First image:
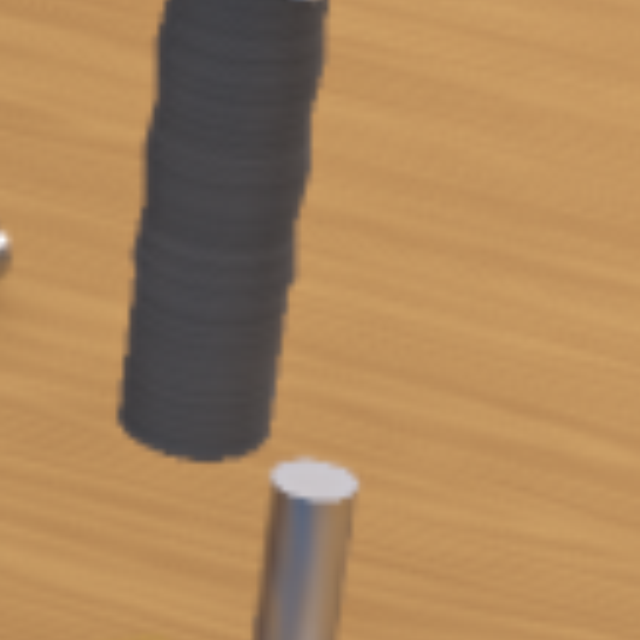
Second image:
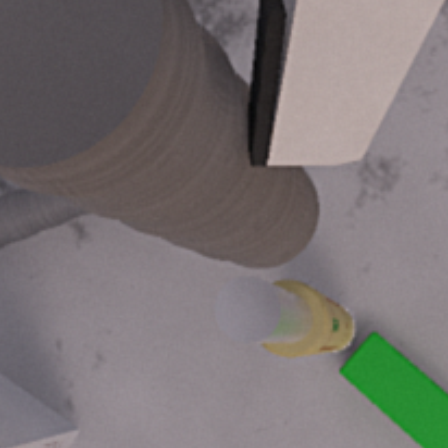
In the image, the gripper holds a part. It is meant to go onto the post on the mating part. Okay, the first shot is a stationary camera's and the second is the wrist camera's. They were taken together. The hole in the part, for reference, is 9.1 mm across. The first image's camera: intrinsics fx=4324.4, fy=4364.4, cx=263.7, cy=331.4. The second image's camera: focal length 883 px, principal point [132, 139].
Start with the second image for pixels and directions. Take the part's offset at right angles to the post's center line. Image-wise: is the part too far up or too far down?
Too far up
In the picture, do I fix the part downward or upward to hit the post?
Fix it downward in the picture.
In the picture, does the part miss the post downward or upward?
It misses upward in the picture.
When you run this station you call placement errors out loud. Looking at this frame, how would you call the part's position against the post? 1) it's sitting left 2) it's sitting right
2
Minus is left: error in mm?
2.8 mm
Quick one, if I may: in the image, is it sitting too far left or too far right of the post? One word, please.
right
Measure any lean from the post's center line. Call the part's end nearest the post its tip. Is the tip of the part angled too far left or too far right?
Too far right
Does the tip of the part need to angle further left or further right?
Further left
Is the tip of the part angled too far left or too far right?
Too far right
